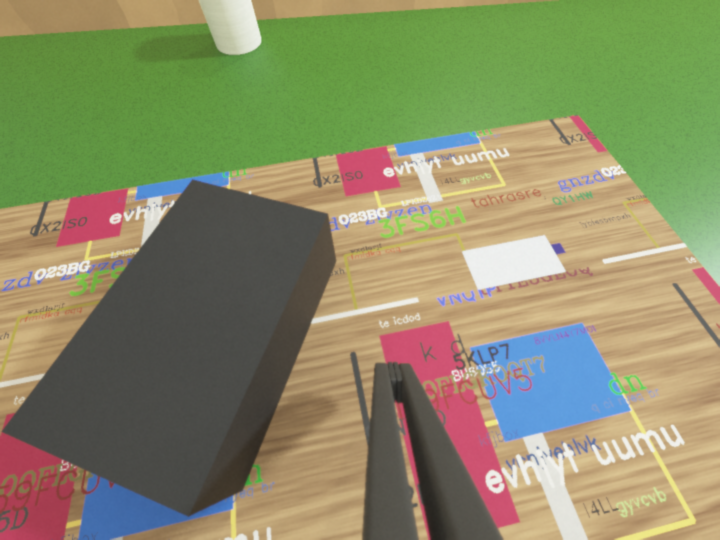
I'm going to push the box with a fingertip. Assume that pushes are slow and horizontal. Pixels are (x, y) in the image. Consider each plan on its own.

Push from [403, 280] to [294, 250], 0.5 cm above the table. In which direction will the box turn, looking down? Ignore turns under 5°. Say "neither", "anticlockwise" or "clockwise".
anticlockwise

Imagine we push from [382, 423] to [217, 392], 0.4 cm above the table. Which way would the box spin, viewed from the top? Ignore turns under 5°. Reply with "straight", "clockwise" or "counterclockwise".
clockwise

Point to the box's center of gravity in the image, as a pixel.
[215, 322]

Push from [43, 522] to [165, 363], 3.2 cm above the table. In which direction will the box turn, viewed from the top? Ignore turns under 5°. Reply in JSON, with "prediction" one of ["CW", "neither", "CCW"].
{"prediction": "neither"}

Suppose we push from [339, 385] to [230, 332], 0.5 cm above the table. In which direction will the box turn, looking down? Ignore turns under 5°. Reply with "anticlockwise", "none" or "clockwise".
none

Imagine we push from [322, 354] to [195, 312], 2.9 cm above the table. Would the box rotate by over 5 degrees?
No

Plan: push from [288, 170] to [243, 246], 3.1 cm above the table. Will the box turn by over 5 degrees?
No.

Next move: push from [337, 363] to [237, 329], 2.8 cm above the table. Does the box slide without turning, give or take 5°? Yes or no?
Yes
